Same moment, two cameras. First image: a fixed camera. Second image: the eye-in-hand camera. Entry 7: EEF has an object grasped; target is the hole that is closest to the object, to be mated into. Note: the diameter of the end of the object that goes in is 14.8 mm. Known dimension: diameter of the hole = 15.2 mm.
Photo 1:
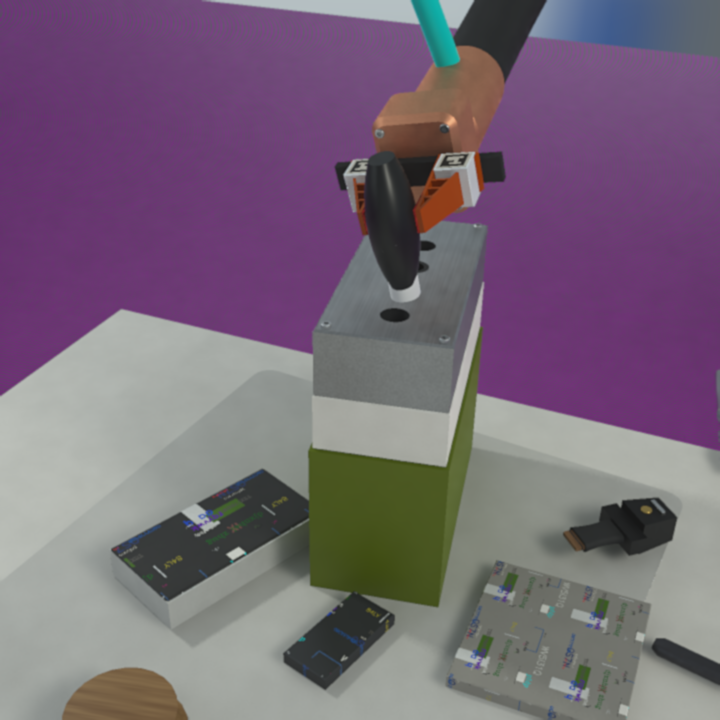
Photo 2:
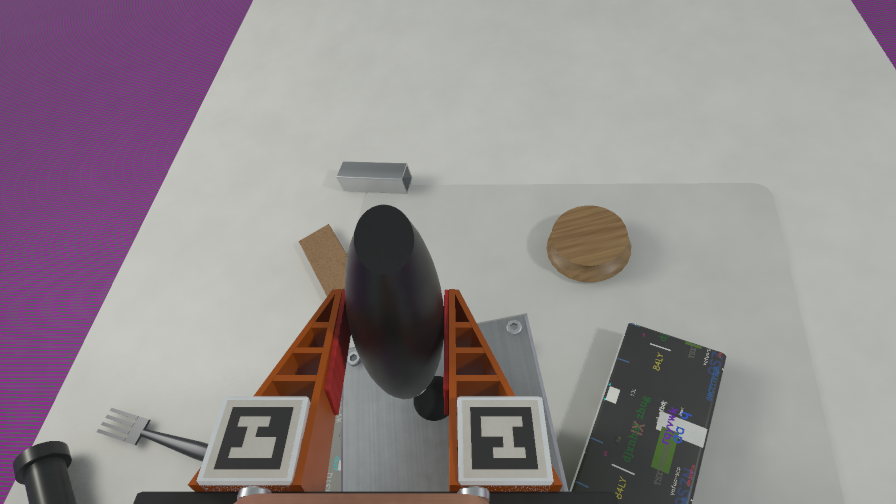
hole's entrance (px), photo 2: (435, 397)
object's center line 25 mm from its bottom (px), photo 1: (397, 249)
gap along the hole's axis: 13.6 mm
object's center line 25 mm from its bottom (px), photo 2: (401, 340)
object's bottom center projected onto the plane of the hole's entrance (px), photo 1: (404, 319)

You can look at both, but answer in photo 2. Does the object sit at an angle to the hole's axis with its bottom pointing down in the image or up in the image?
down

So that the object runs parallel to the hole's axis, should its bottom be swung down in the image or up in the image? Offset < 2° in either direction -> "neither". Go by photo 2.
up
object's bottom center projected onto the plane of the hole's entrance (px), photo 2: (417, 390)
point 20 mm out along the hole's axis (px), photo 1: (396, 279)
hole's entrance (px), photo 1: (394, 315)
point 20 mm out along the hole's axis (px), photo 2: (421, 377)

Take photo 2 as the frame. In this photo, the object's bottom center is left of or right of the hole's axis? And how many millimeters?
left, 6.1 mm
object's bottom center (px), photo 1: (405, 295)

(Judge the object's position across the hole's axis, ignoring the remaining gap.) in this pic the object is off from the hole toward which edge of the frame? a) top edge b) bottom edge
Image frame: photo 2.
a

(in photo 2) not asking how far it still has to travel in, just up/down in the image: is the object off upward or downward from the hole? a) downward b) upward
b
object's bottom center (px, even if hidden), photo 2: (407, 376)
